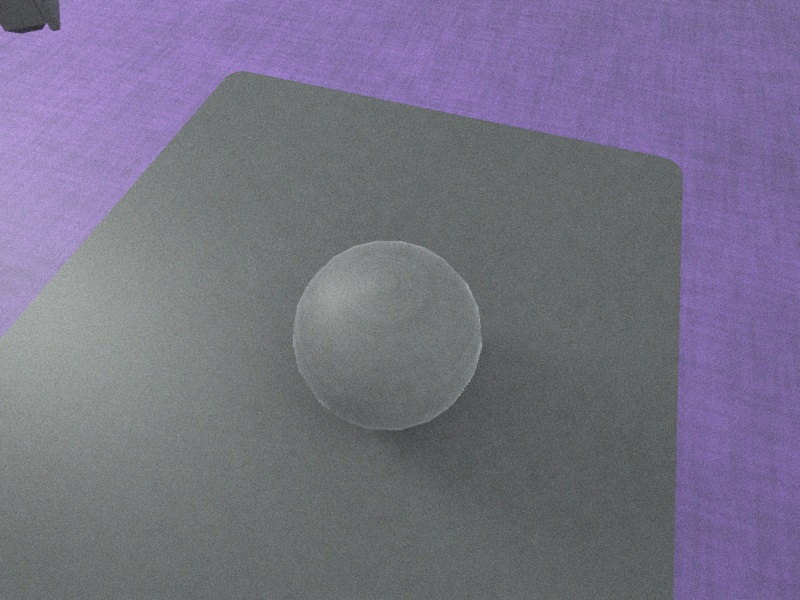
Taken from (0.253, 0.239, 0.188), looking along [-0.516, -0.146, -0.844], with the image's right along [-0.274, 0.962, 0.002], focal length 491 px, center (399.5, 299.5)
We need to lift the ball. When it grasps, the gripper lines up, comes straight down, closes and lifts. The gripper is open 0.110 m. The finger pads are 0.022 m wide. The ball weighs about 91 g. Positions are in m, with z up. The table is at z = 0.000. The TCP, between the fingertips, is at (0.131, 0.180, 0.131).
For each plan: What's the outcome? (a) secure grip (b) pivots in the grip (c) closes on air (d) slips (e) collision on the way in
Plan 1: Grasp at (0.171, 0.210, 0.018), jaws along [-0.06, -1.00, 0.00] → a
